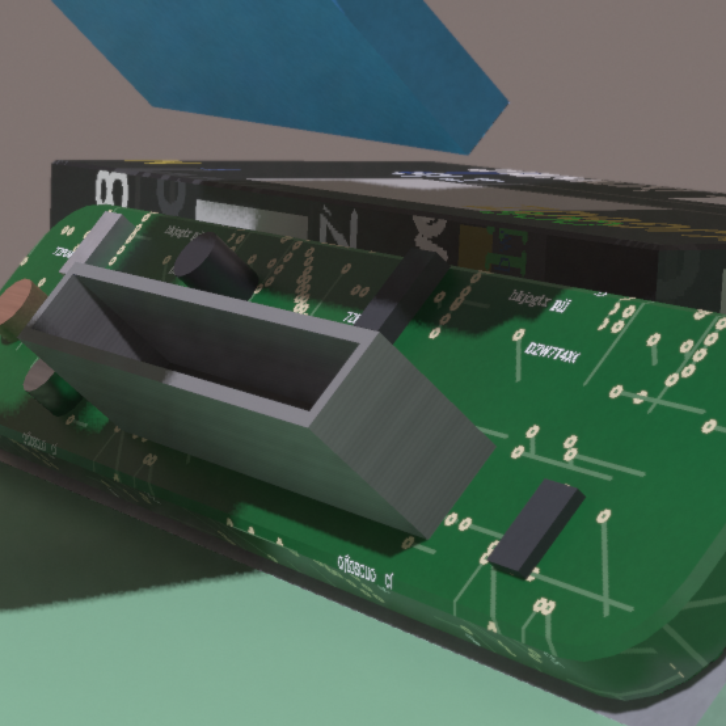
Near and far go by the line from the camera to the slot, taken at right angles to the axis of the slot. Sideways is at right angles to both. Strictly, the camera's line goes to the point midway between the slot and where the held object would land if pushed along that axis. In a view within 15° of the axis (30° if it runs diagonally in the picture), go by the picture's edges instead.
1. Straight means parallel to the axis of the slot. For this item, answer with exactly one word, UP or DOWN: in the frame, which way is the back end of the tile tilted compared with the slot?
UP
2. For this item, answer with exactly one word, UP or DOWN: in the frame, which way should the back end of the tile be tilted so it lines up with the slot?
DOWN
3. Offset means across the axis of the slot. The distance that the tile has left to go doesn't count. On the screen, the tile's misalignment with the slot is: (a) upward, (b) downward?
(a) upward
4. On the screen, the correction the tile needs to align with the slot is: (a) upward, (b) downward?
(b) downward
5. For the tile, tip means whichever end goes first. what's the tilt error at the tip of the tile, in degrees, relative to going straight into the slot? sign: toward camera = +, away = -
-2°
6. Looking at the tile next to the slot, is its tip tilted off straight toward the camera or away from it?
Its tip is tilted off away from the camera.
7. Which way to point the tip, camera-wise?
Toward the camera.
